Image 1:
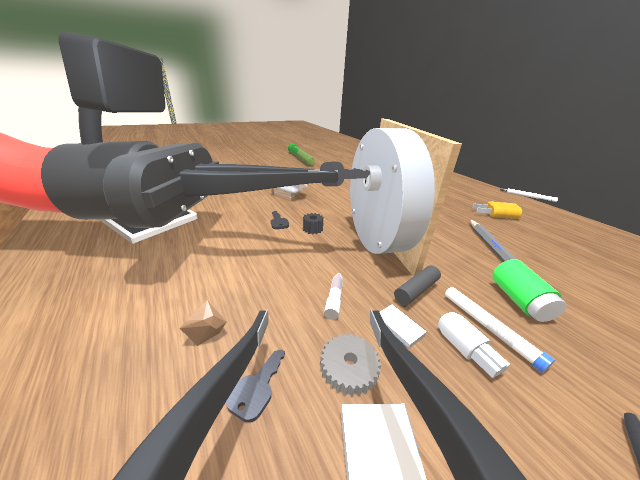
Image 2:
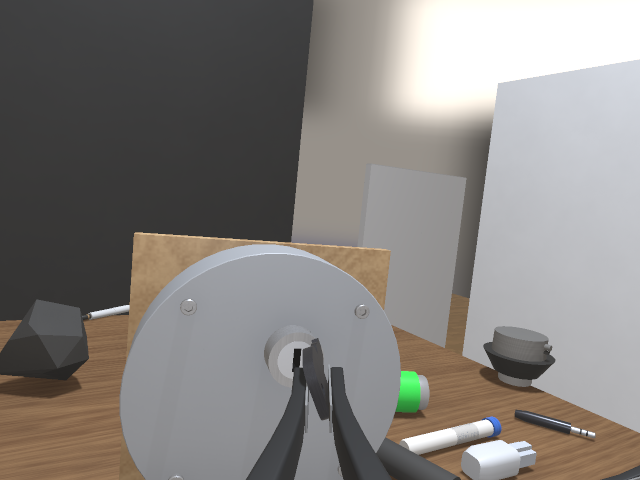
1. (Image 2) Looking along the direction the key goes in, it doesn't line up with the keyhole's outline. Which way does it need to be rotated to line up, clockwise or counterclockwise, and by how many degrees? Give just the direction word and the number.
clockwise 25

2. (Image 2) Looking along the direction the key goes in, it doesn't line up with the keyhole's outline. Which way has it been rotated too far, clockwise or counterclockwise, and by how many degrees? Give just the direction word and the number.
counterclockwise 25

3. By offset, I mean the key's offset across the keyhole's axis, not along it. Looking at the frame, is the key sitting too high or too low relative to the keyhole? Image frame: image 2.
Too high

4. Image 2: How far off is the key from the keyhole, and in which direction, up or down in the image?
7 mm up

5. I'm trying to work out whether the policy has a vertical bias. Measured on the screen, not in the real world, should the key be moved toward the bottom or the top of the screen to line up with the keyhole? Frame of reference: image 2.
Bottom

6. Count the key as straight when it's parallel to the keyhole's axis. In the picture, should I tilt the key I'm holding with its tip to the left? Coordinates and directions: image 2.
Yes

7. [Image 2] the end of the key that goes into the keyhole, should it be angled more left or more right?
left

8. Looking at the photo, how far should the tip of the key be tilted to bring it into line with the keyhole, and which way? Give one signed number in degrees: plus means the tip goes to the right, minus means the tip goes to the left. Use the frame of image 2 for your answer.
-15°

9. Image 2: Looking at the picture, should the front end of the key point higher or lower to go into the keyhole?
lower

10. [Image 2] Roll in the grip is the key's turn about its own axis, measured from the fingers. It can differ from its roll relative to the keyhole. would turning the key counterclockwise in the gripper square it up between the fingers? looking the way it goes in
no

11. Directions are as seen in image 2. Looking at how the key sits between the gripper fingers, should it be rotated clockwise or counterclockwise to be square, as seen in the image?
Clockwise

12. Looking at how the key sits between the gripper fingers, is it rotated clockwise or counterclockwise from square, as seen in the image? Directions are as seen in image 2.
Counterclockwise

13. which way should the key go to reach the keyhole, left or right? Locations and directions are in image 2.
left
